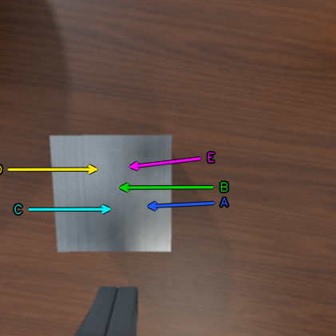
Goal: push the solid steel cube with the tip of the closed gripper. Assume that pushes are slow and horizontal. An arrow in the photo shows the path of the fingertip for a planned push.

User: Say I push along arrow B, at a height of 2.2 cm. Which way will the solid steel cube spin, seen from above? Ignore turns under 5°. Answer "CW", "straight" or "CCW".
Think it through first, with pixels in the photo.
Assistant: The push goes from [212, 187] to [121, 187].
In the photo, it goes mostly left.
The center of mass is at [120, 187].
The push's line passes through the center of mass.
Pushing left, through the center of mass, slides it with almost no turn.
Answer: straight
